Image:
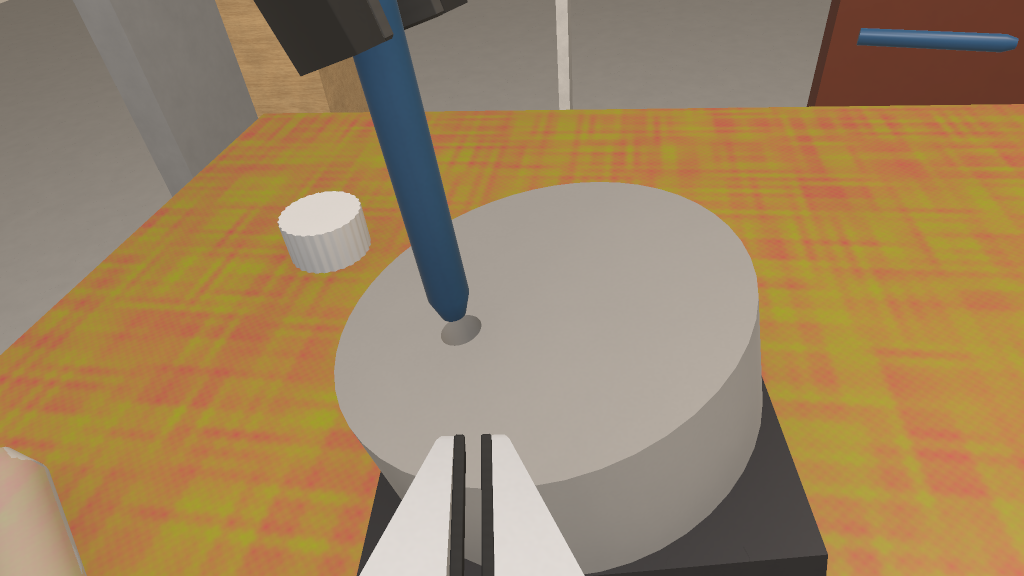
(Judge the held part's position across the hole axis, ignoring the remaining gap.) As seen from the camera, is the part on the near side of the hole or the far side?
near
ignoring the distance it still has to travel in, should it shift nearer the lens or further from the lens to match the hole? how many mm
further from the lens, 1 mm
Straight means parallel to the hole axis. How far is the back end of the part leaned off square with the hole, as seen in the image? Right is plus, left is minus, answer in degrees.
7°
